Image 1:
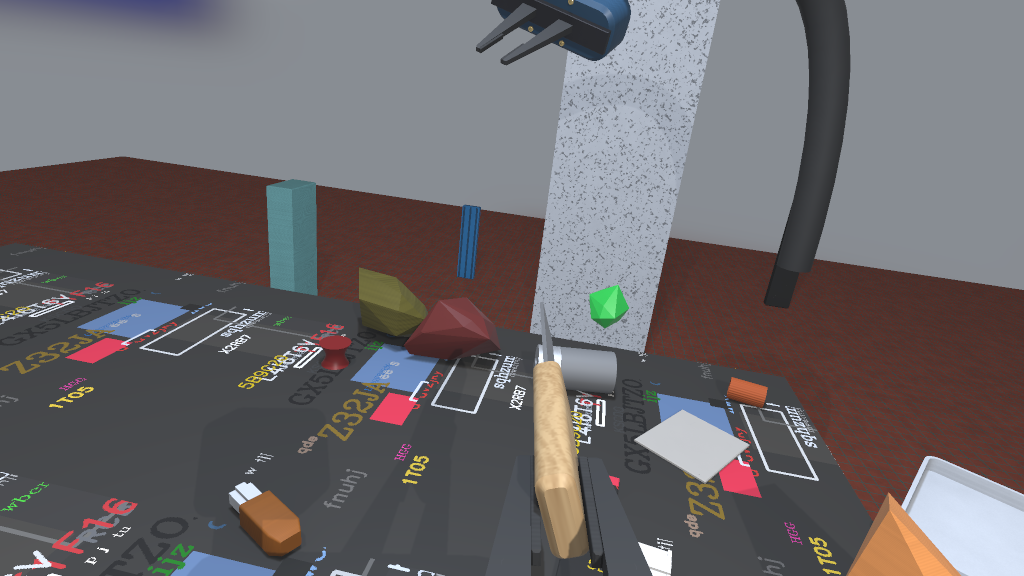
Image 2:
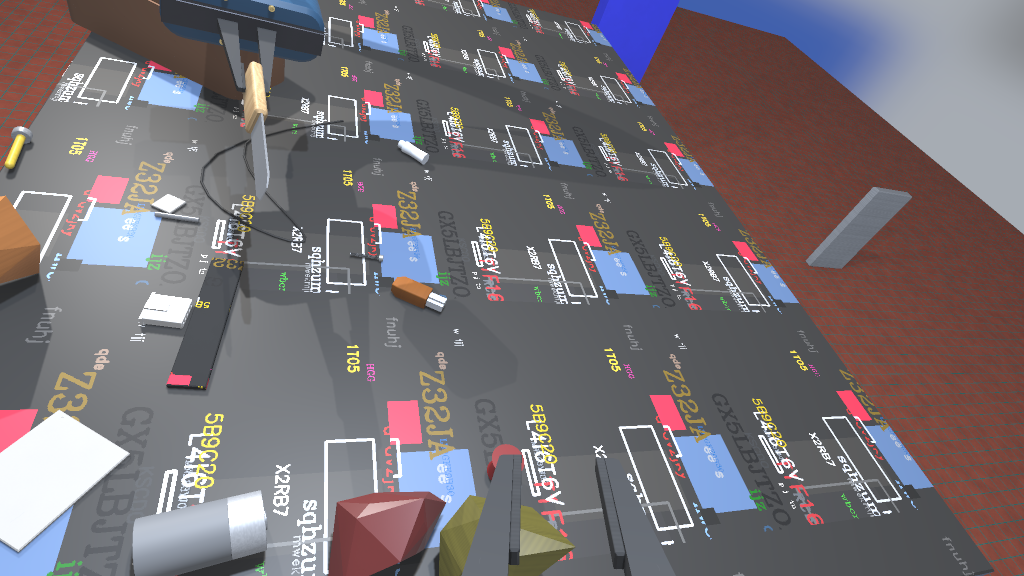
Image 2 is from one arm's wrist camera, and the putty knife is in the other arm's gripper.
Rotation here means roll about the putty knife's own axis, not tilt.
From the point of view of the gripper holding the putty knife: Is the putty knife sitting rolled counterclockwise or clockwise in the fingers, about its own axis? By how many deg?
counterclockwise, 14 degrees
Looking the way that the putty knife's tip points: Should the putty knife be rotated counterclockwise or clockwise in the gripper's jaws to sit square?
clockwise
